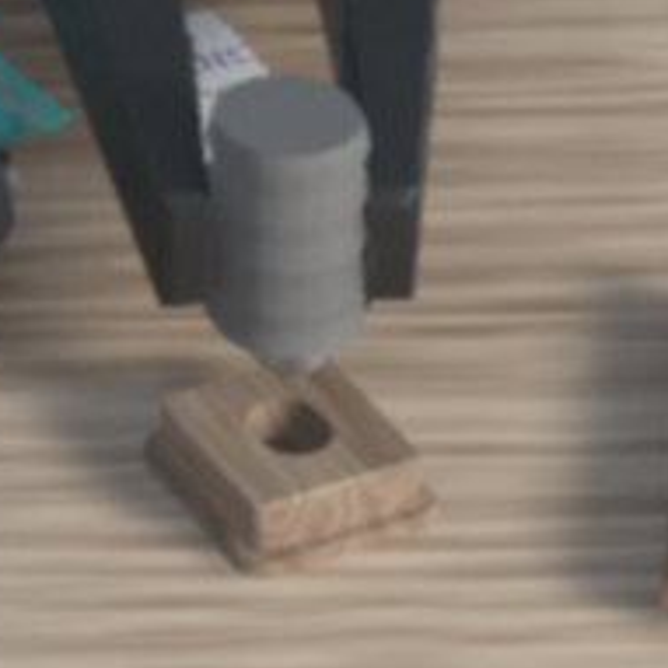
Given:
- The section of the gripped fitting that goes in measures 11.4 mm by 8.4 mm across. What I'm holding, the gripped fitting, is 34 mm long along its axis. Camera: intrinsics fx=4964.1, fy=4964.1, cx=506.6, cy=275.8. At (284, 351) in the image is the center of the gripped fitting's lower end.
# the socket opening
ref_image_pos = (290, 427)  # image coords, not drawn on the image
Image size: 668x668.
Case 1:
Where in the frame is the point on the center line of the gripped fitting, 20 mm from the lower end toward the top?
(286, 212)
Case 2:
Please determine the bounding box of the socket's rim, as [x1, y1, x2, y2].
[246, 398, 333, 455]
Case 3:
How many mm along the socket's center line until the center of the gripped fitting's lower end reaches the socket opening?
6.1 mm
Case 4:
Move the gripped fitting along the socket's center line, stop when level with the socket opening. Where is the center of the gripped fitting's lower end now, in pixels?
(283, 392)
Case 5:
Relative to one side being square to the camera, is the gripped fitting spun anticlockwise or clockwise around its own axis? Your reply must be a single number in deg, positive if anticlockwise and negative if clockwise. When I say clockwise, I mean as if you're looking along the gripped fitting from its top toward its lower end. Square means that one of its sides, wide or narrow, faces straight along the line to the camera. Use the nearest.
28.6
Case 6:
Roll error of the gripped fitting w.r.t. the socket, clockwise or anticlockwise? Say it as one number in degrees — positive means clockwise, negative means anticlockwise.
0.0
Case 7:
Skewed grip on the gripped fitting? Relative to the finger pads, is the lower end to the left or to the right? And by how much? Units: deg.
0.0°
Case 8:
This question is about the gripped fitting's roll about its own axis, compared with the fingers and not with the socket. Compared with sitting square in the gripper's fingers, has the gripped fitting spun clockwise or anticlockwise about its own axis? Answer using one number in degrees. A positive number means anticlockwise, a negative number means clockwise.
24.0
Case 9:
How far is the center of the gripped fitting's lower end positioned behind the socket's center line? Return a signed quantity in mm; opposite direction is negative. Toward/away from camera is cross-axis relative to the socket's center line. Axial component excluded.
7.2
